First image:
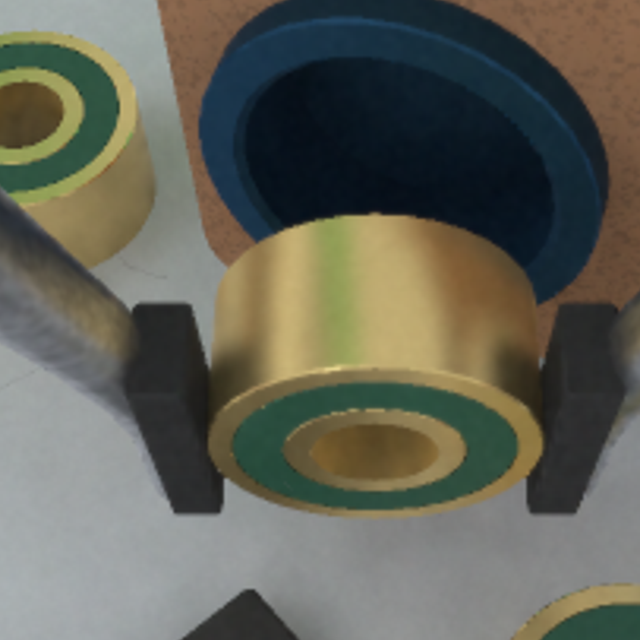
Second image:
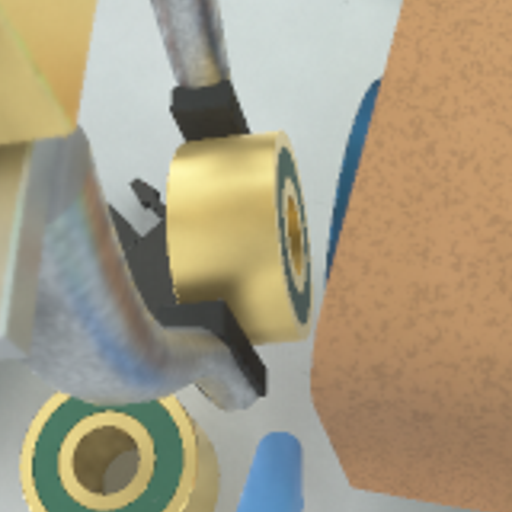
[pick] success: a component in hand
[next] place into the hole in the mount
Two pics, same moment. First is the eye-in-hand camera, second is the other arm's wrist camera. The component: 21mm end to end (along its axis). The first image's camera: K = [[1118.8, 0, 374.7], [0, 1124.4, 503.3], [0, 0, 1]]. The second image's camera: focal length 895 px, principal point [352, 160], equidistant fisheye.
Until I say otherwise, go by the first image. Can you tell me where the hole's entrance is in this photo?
[393, 195]

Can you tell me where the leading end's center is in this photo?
[375, 316]

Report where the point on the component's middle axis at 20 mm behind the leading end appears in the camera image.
[375, 448]

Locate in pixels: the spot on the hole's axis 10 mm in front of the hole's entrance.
[373, 252]

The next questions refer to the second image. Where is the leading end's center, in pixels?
[294, 235]

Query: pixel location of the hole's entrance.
[362, 220]

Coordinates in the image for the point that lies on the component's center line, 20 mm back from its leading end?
[200, 245]

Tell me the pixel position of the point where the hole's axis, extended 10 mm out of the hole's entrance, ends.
[312, 213]

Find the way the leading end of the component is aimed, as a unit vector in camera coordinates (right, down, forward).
[0.99, -0.12, -0.08]

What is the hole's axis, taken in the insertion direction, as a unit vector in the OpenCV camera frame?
[0.97, 0.14, -0.20]

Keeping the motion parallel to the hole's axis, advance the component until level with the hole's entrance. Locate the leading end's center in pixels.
[363, 246]

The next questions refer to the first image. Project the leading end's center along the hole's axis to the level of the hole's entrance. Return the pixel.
[403, 234]

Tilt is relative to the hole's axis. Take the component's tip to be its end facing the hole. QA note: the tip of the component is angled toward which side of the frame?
Left

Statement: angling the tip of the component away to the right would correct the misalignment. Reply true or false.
true

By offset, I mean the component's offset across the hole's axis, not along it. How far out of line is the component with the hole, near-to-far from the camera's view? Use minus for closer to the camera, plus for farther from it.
+7 mm

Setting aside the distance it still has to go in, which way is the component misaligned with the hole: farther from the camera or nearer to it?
Farther

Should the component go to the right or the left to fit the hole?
It should go to the left.

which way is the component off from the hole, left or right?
right

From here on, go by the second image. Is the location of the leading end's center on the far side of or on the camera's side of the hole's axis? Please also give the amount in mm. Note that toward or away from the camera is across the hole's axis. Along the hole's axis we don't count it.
Far side, 6 mm

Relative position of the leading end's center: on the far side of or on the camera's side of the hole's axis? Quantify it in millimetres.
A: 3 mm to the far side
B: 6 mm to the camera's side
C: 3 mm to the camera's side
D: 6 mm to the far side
D
